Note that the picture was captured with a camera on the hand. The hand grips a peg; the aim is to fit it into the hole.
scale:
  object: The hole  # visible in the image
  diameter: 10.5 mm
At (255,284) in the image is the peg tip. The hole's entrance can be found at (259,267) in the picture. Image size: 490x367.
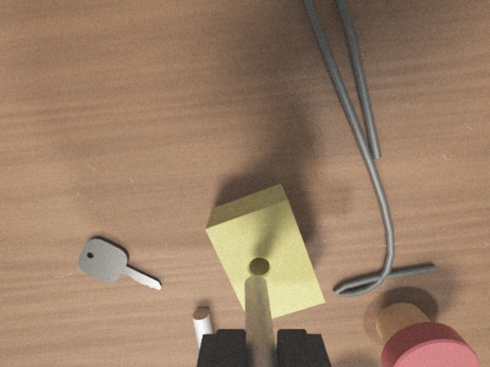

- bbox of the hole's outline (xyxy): [248, 258, 270, 276]
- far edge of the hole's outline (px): (260,276)
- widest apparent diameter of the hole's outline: 21 px
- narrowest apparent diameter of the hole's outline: 18 px
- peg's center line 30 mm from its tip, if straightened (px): (259,342)
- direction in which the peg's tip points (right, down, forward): [-0.02, -0.32, 0.95]
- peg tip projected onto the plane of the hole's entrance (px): (254,268)
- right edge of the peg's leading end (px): (267,283)
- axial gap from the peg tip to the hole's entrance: 12.3 mm
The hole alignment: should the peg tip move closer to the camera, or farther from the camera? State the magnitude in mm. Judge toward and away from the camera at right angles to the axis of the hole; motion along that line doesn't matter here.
closer, 0.2 mm
